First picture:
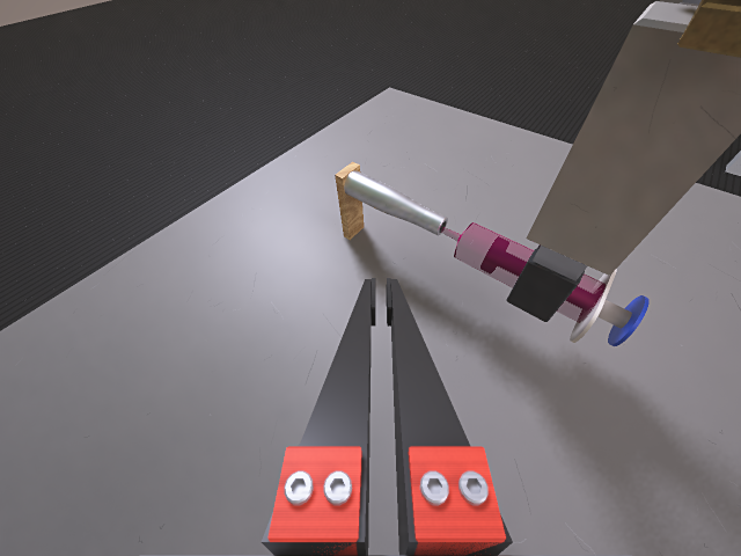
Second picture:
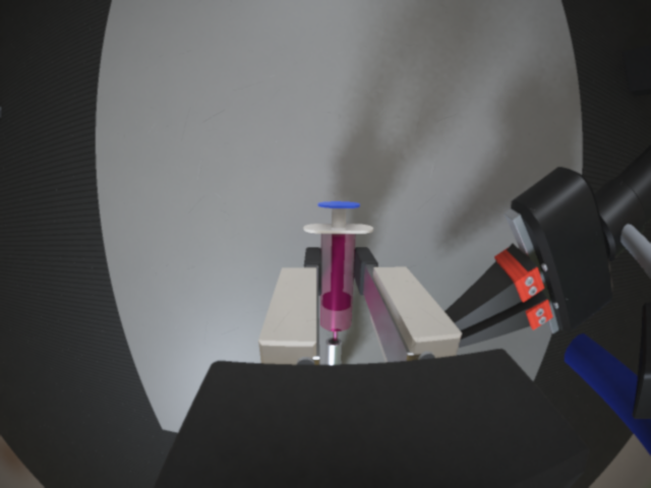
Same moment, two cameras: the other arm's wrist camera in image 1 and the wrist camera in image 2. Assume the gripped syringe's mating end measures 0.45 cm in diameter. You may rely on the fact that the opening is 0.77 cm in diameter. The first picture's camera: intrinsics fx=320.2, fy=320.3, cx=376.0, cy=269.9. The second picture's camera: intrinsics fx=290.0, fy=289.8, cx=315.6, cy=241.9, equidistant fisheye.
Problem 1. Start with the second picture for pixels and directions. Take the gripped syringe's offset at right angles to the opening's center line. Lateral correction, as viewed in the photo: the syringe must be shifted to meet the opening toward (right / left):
Left

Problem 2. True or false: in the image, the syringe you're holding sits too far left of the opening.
False

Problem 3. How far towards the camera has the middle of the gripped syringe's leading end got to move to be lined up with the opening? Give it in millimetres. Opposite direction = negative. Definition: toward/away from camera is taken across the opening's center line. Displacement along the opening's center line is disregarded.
1.1

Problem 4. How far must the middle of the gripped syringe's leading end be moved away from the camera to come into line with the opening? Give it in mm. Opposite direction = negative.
-1.1

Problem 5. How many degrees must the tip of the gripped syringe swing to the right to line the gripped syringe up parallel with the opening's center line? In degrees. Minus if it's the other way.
0
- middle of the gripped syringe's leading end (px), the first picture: [442, 229]
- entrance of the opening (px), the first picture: [443, 226]
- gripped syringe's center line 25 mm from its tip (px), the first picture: [482, 249]
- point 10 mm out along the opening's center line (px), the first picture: [458, 234]
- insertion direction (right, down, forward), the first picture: [-0.79, -0.47, 0.38]
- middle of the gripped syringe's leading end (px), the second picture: [335, 339]
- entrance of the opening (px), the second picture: [333, 341]
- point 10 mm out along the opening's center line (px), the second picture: [333, 329]
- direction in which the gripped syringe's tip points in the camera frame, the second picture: [0.00, 0.97, 0.24]
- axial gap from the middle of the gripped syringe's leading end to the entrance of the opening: 0.7 mm
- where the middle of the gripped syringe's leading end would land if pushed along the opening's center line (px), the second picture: [335, 340]
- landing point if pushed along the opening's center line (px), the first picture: [441, 229]

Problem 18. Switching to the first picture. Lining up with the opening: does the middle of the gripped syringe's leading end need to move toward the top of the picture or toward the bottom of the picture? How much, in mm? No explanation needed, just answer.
1.6 mm up

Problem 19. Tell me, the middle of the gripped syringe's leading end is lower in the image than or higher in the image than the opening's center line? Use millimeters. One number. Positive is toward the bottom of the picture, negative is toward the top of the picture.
1.6
